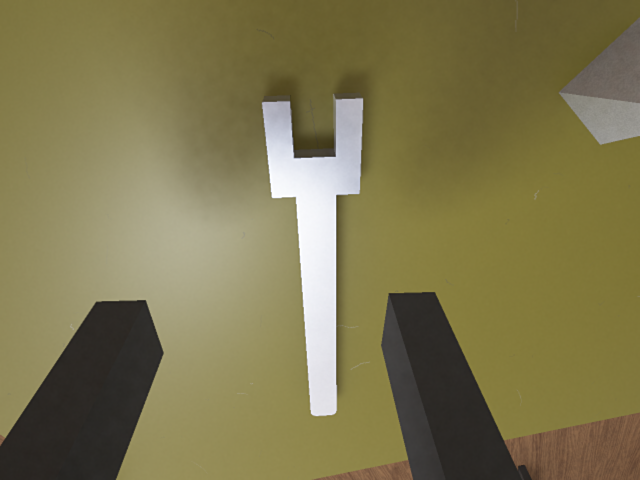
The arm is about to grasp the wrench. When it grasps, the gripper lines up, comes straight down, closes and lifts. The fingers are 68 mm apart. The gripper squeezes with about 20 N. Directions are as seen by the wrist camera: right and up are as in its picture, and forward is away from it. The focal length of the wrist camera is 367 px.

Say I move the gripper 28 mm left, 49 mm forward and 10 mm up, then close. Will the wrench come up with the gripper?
No.

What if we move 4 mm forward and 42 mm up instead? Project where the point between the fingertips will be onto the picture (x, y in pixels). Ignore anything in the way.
[273, 186]

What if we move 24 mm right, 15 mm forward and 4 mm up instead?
[347, 300]

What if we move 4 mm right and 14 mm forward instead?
[288, 313]
